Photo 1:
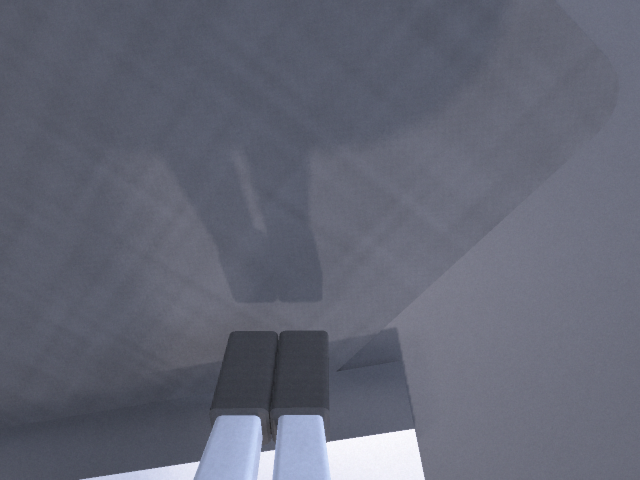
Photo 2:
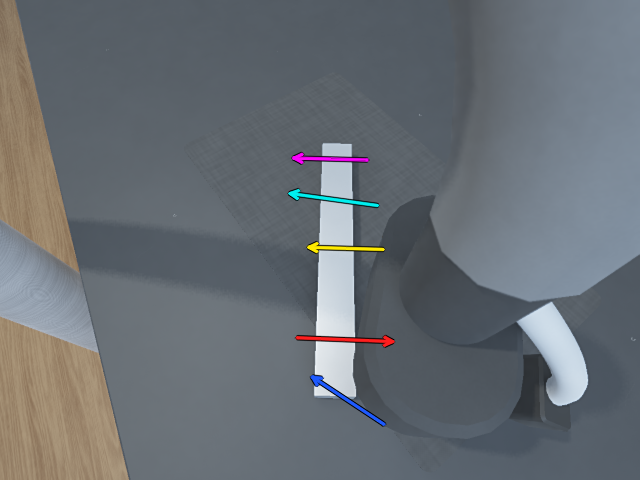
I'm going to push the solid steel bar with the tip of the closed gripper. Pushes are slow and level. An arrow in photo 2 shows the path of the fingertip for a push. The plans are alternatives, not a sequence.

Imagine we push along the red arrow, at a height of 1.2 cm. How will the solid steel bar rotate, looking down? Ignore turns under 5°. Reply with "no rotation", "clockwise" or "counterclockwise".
counterclockwise

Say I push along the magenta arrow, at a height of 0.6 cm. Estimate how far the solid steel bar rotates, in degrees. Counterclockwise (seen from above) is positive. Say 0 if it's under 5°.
23

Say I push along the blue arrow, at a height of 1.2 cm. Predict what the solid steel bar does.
It slides, and turns clockwise by about 15° (seen from above).
